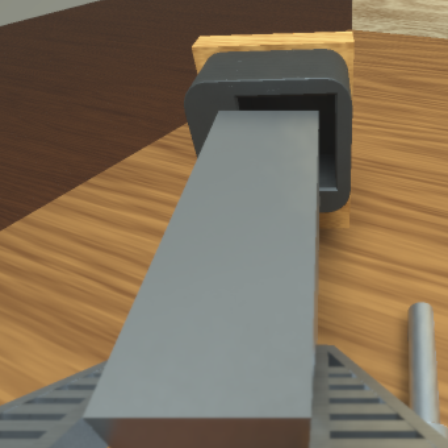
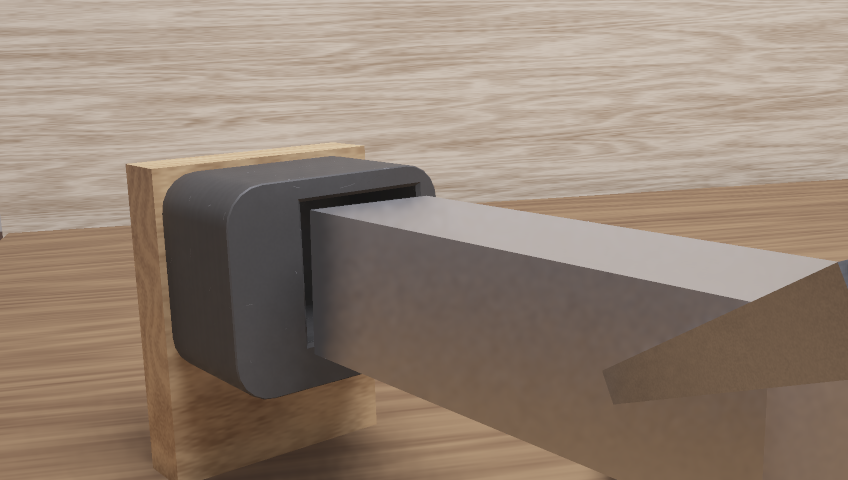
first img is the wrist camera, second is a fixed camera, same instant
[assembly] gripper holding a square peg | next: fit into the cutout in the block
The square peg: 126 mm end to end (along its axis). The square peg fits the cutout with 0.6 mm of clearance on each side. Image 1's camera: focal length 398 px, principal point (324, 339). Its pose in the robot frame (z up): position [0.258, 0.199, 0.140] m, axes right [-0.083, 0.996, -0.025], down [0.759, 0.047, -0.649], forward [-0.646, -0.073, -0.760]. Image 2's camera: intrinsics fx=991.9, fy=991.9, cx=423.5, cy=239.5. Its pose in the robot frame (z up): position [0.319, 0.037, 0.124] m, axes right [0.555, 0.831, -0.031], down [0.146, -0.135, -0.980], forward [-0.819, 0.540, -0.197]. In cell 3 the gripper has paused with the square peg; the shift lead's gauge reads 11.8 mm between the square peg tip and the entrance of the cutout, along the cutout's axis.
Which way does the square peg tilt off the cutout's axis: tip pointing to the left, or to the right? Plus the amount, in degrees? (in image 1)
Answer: 0 degrees
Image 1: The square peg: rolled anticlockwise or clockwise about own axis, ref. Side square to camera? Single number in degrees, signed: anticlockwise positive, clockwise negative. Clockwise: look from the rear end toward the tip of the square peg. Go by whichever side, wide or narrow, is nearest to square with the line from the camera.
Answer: 15
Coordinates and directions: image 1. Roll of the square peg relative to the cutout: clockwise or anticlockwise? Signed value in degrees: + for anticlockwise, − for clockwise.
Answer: -1
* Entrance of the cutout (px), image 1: (290, 147)
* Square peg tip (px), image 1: (273, 160)
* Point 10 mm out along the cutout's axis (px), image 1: (289, 158)
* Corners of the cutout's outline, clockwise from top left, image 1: (237, 98), (335, 95), (335, 188), (252, 190)
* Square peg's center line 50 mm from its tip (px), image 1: (260, 233)
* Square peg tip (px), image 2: (372, 272)
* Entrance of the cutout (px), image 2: (365, 262)
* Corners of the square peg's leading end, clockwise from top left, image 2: (309, 209), (426, 195), (428, 328), (314, 354)
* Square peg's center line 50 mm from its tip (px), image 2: (504, 308)
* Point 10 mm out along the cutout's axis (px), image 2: (387, 268)
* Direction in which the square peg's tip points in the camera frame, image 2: [-0.62, -0.13, 0.77]
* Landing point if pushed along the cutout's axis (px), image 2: (346, 265)
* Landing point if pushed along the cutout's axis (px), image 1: (275, 147)
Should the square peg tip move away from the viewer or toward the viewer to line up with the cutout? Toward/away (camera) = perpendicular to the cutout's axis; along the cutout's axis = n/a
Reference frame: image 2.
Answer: Away
